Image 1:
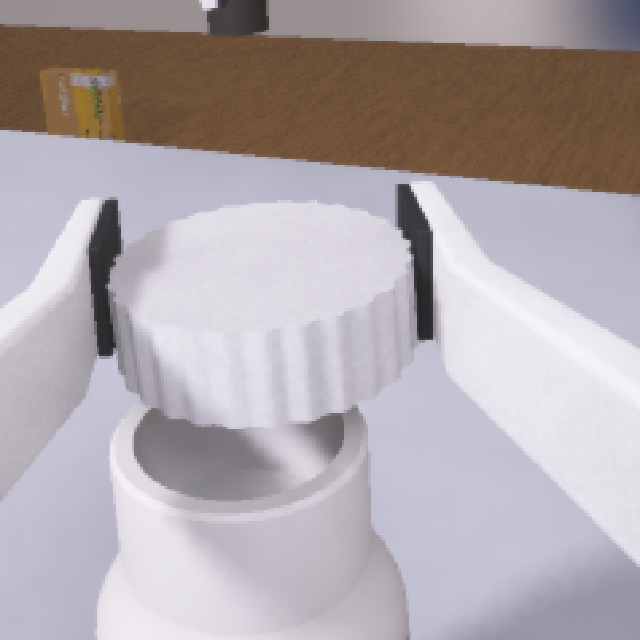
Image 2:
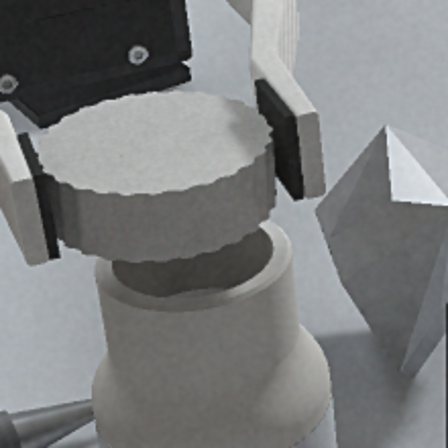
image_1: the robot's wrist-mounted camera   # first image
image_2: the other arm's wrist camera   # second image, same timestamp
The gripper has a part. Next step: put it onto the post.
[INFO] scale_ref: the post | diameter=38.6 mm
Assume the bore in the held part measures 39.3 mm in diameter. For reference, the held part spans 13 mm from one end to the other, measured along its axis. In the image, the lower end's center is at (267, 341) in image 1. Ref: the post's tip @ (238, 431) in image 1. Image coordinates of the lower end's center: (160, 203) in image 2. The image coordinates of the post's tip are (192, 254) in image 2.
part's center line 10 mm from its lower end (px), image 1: (260, 279)
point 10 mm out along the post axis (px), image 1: (234, 371)
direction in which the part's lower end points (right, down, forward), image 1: [0.10, 0.96, 0.26]
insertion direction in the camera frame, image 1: [0.06, 0.96, 0.26]
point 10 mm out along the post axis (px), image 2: (186, 209)
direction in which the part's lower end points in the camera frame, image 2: [0.09, 0.89, 0.45]
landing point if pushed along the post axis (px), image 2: (168, 264)
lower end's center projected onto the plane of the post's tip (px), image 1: (272, 422)
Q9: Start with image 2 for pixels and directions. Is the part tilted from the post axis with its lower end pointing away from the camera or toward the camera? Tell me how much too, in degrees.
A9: 0°
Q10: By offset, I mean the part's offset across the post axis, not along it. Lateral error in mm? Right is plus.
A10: -4.7 mm
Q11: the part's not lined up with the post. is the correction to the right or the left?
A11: to the right
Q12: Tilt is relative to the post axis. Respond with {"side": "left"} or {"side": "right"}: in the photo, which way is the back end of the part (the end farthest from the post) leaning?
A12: {"side": "right"}
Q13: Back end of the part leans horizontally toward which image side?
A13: Right
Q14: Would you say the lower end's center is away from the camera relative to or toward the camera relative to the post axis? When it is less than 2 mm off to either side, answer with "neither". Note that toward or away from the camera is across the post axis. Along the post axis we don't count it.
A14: toward
